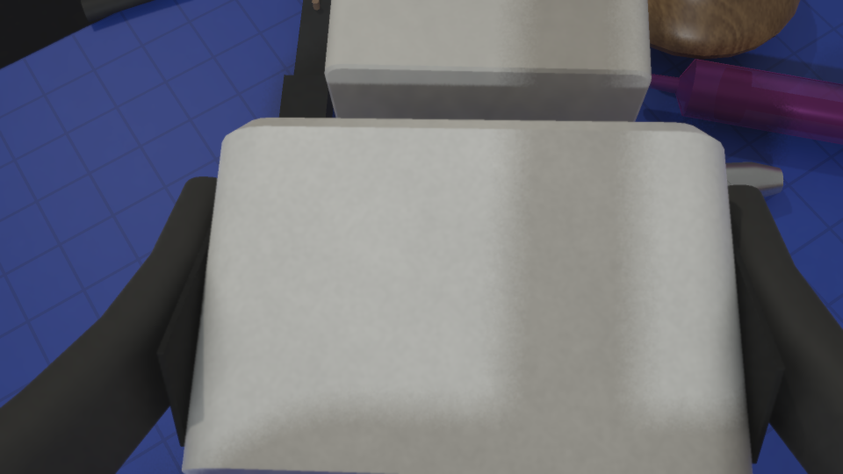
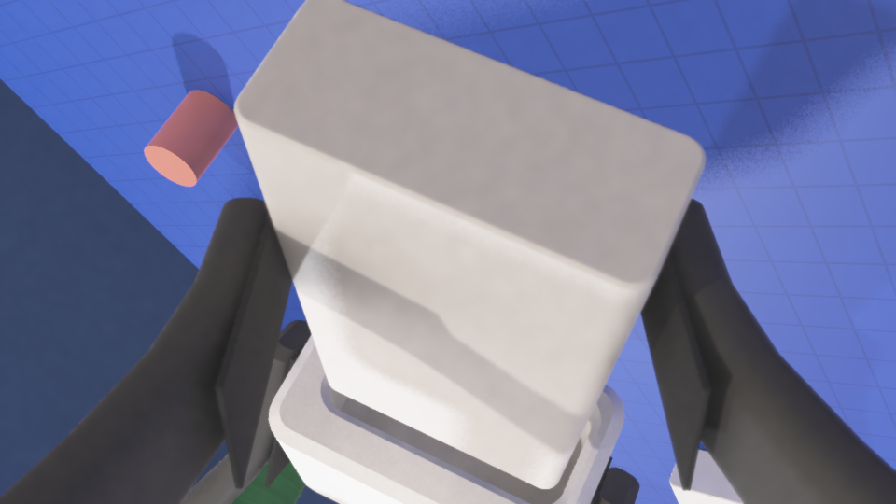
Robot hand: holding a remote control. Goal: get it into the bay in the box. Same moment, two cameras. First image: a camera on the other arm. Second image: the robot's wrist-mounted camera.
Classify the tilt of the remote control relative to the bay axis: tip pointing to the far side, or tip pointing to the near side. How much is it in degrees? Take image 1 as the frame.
0 degrees

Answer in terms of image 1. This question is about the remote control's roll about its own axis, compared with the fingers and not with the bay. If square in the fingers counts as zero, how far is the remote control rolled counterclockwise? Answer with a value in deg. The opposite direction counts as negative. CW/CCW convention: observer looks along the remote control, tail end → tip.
-25

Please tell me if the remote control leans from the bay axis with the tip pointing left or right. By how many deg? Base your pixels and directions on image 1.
1 degree left

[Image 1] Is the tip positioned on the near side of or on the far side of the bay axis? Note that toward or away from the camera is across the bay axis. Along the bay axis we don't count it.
Near side

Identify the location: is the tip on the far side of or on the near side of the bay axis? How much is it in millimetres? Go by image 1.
1.9 mm to the near side

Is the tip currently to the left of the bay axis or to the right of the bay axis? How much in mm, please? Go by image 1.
0.4 mm right
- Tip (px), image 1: [485, 102]
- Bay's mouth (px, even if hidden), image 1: [481, 181]
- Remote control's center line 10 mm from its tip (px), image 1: [486, 42]
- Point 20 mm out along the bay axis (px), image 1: [482, 58]
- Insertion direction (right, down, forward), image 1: [-0.03, 0.94, -0.35]
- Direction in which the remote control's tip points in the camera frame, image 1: [-0.04, 0.94, -0.35]
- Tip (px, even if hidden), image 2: [457, 393]
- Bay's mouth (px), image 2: [459, 402]
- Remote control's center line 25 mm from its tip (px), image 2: [459, 344]
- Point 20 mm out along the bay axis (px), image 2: [460, 368]
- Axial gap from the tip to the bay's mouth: 11.6 mm
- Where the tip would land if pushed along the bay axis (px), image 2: [457, 412]
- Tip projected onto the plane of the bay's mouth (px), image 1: [484, 176]
